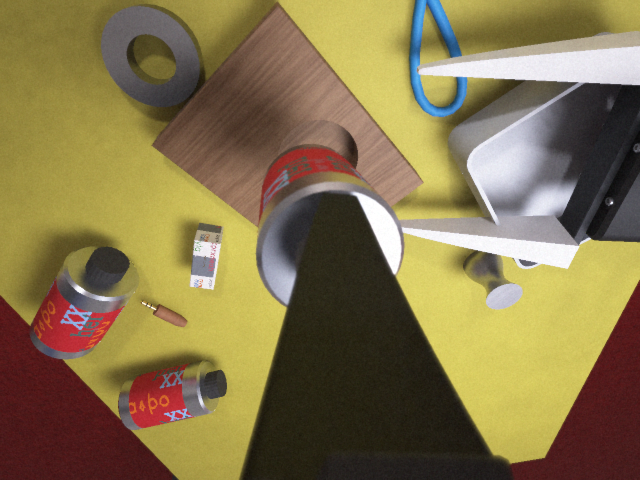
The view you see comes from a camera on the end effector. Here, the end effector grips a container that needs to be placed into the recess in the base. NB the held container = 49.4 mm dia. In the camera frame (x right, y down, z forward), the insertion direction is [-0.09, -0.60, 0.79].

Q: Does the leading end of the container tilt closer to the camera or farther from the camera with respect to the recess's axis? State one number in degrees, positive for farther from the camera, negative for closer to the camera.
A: 14

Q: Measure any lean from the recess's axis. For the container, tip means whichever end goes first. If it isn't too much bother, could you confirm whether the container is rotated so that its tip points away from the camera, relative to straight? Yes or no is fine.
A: Yes

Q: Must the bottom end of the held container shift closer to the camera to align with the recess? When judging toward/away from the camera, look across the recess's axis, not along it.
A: no

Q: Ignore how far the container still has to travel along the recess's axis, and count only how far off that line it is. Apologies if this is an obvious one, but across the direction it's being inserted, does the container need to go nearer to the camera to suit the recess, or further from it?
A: further

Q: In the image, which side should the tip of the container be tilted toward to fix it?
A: Right

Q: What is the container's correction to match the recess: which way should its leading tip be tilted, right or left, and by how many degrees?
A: Right, 4 degrees

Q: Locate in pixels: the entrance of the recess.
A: [318, 159]

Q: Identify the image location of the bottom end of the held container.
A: [309, 191]

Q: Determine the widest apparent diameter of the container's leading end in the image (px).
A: 87 px

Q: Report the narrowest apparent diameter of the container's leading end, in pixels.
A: 84 px

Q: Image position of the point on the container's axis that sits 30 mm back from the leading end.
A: [316, 209]

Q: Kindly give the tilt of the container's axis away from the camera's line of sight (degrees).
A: 16°

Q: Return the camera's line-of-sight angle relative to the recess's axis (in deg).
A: 26°

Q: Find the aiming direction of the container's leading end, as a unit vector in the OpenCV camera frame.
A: [-0.12, -0.39, 0.91]

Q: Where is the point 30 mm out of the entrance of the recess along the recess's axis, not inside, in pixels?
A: [323, 182]

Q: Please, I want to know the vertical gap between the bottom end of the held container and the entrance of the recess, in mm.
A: 48.2 mm

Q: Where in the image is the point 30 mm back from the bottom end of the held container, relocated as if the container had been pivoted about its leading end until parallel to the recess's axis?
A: [314, 224]

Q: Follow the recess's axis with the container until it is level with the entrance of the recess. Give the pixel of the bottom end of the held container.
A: [304, 152]
